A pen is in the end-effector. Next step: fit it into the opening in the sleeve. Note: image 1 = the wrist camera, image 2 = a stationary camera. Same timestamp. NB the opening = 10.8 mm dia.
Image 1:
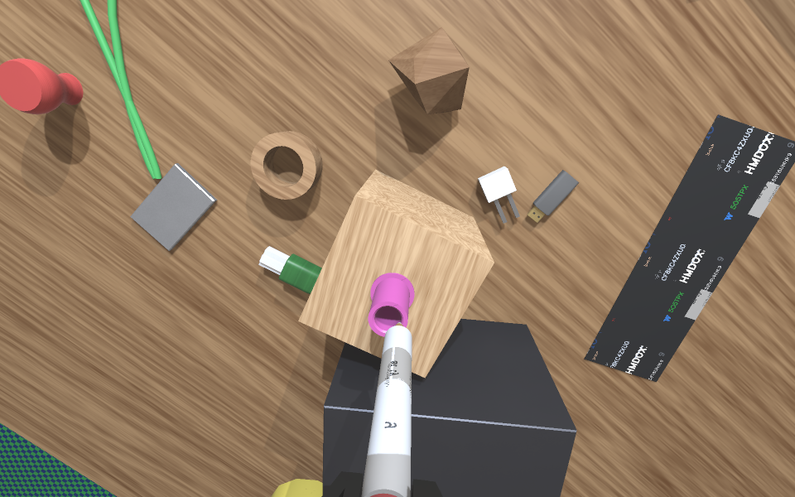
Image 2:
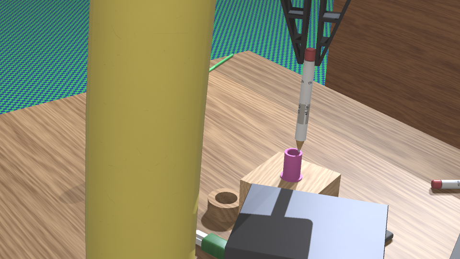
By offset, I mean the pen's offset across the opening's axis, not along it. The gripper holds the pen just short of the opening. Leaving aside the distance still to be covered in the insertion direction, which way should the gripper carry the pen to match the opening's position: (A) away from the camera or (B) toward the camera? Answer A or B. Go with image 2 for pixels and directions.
A
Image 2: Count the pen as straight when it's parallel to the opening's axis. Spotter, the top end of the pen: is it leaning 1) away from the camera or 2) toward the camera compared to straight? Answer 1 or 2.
1
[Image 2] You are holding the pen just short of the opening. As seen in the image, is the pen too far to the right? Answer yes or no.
Yes
